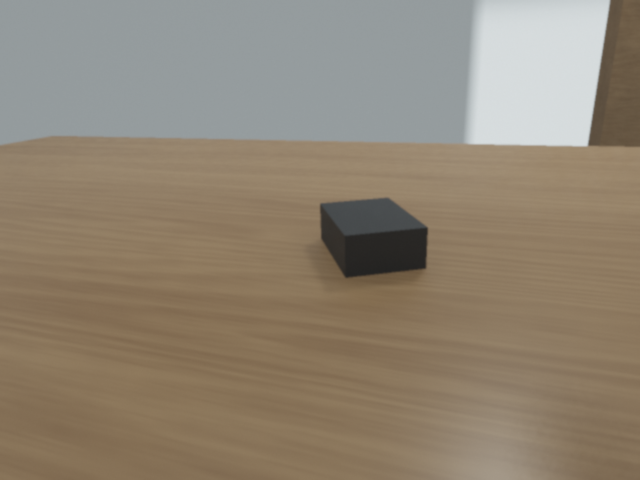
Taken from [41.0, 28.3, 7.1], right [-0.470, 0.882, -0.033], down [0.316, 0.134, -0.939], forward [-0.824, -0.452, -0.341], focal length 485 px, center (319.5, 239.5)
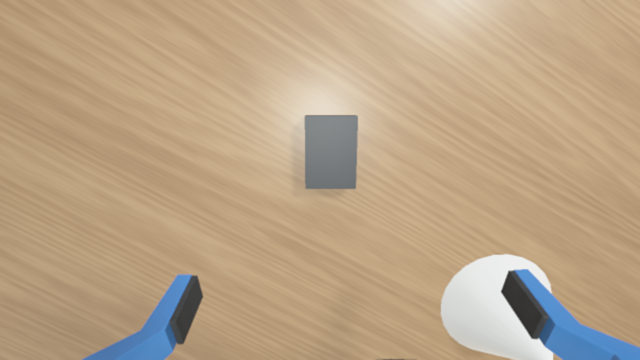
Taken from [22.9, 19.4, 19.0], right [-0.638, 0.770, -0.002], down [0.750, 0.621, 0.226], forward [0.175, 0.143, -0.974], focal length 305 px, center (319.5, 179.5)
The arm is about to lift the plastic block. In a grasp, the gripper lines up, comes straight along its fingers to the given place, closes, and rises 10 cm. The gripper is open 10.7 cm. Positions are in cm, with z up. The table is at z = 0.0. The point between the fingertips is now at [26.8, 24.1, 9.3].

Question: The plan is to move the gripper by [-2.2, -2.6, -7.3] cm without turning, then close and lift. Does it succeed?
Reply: No.

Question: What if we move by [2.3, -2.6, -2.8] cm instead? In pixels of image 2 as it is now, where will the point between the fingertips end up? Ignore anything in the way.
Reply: [266, 250]

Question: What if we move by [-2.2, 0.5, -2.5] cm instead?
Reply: [389, 221]

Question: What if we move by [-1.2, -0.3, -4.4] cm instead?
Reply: [354, 212]

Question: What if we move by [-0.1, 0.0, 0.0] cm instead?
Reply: [354, 280]

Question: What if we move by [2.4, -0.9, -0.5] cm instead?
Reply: [291, 306]

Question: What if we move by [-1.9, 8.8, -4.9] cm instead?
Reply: [488, 302]

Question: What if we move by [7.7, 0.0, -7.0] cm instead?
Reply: [259, 306]
